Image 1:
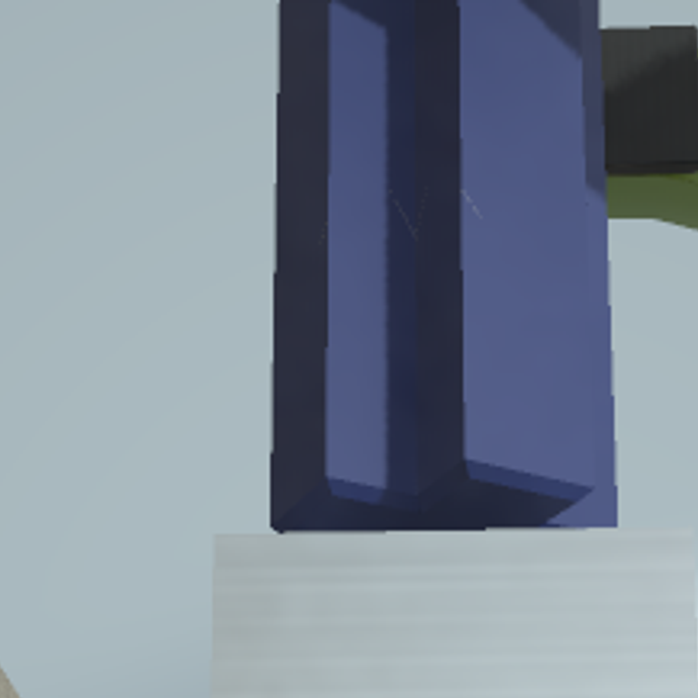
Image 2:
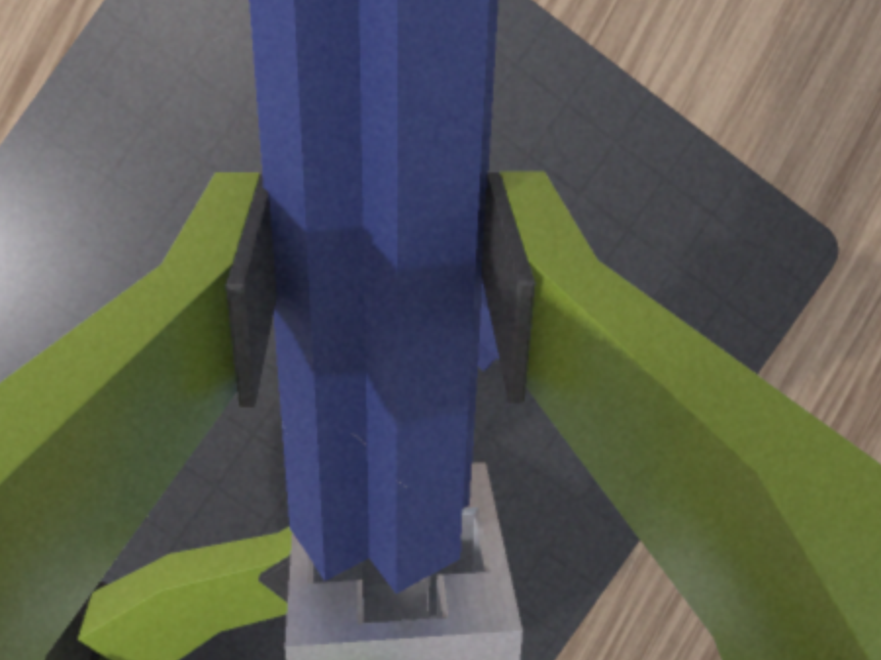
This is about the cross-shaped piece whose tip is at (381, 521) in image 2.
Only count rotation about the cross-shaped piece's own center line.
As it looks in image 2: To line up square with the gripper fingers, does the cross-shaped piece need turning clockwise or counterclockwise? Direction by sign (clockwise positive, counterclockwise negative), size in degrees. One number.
32

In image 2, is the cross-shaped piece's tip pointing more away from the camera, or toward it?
Away
